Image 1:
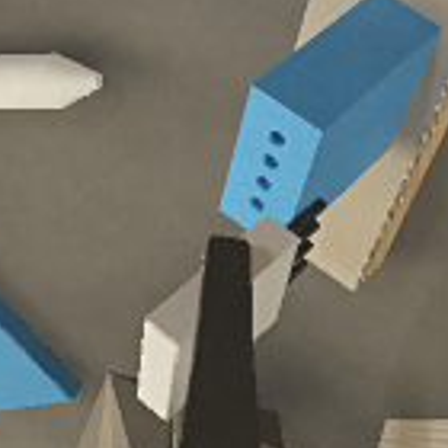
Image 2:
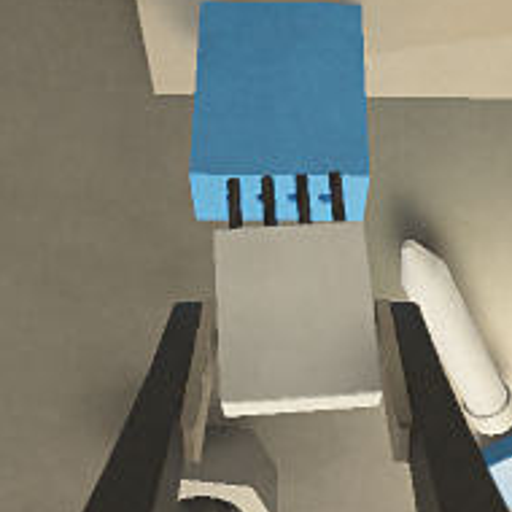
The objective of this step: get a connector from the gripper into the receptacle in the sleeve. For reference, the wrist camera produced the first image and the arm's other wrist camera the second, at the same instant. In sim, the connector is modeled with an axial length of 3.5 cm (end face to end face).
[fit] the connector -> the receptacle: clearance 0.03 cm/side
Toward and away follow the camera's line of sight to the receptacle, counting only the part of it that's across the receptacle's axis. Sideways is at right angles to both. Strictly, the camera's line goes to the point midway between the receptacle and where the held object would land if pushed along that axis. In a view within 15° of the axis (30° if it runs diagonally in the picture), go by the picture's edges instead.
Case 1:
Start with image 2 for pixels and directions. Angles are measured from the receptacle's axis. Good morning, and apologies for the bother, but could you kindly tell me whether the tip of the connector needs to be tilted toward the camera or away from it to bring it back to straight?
Away
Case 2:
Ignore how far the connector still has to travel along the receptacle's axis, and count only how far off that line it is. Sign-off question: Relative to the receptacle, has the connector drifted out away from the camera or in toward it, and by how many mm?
In toward the camera, 12.3 mm
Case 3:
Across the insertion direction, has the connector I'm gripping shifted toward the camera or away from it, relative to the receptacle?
It has shifted toward the camera.
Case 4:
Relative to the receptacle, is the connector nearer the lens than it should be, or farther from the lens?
Nearer
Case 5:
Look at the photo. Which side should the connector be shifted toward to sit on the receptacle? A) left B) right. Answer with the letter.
A
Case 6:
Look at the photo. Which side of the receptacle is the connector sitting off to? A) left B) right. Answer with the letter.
B
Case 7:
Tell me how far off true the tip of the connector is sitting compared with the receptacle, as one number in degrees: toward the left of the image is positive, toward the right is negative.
4°
